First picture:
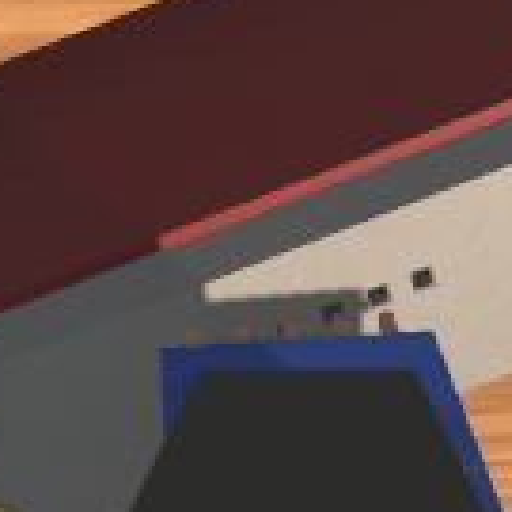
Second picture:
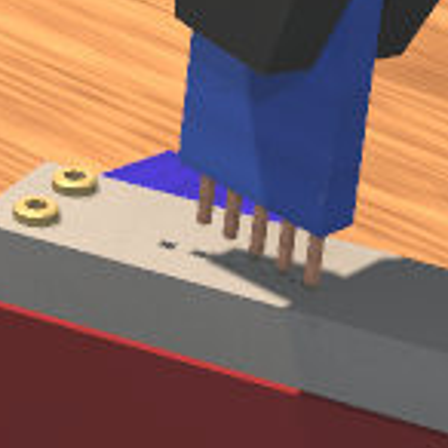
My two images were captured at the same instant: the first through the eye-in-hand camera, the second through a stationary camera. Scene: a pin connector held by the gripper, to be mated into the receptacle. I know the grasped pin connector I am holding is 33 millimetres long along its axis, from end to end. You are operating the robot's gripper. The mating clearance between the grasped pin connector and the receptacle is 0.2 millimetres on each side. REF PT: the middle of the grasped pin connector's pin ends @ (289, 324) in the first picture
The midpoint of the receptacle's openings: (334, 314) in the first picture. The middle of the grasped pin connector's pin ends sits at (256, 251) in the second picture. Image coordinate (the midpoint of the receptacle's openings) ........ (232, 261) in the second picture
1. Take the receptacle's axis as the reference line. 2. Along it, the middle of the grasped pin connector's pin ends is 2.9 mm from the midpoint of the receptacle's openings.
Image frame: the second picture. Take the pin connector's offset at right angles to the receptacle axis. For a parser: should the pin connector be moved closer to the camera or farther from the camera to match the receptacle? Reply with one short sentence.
It should be moved farther from the camera.
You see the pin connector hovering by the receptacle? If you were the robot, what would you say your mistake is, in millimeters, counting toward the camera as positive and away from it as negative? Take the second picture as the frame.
+3.3 mm
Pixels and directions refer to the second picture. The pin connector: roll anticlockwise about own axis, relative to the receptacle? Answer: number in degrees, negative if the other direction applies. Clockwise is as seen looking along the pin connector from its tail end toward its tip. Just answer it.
-18
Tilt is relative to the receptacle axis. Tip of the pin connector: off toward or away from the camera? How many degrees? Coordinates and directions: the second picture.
Away, 3°
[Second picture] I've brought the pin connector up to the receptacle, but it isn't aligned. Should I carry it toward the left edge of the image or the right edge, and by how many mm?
The left edge, 2.2 mm
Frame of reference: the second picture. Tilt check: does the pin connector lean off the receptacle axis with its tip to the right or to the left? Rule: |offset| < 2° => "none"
left
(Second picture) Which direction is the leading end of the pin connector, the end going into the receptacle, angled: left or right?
left
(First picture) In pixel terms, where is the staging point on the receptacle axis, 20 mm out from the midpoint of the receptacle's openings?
(394, 456)
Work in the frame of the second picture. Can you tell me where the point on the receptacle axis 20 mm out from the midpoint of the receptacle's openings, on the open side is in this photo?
(243, 75)
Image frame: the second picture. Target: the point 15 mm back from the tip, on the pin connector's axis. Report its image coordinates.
(273, 114)
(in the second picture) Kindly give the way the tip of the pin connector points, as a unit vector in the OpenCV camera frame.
[-0.03, 0.92, 0.39]
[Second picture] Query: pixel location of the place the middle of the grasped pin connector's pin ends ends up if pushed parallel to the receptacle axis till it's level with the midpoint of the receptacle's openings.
(255, 278)
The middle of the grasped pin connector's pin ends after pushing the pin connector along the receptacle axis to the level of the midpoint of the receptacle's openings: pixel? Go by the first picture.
(282, 306)
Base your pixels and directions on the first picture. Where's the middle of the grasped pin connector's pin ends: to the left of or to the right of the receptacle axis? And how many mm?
left, 3.3 mm
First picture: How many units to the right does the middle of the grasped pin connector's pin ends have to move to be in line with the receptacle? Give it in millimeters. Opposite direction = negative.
3.3
